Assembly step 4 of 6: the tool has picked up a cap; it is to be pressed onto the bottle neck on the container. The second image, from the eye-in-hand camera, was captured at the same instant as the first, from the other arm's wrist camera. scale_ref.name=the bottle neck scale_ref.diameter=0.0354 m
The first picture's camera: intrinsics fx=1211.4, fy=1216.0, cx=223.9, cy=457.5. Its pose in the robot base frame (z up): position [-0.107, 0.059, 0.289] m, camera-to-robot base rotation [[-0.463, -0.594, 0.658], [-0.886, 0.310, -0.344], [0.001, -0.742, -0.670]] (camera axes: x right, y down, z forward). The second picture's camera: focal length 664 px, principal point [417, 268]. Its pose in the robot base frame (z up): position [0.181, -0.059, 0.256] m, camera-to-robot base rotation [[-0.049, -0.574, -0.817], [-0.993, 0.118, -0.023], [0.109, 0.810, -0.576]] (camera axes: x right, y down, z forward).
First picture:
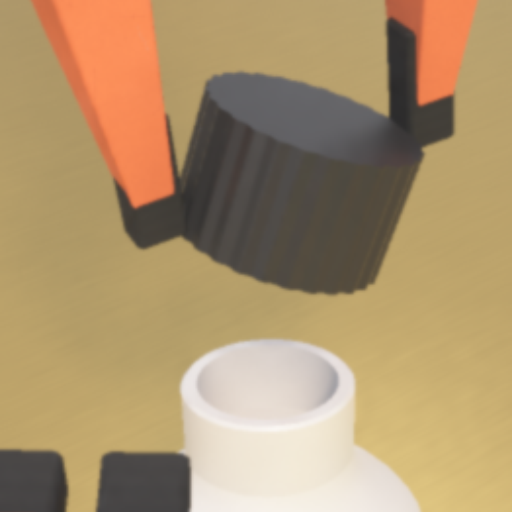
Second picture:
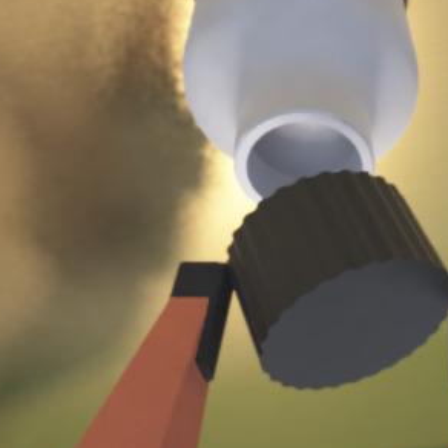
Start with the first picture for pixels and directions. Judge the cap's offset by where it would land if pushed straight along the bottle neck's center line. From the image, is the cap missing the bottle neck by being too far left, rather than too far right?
No
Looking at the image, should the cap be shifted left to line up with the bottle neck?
Yes
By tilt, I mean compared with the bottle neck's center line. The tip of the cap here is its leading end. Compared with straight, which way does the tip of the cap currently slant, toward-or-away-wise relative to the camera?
Toward the camera
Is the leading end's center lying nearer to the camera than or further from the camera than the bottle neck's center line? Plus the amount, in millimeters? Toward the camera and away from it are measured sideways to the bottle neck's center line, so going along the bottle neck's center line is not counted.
4 mm further
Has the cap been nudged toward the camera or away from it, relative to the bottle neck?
Away from it
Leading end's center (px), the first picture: [275, 240]
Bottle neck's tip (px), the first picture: [267, 380]
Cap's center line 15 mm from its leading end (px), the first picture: [299, 167]
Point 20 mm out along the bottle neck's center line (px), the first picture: [265, 291]
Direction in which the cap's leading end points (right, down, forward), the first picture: [-0.28, 0.80, 0.53]
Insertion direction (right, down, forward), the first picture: [0.04, 0.82, 0.57]
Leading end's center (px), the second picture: [320, 242]
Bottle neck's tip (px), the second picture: [305, 170]
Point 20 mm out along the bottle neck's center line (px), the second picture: [306, 224]
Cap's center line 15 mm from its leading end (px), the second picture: [344, 293]
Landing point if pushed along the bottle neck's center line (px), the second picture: [317, 161]
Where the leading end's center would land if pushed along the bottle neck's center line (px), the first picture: [277, 371]
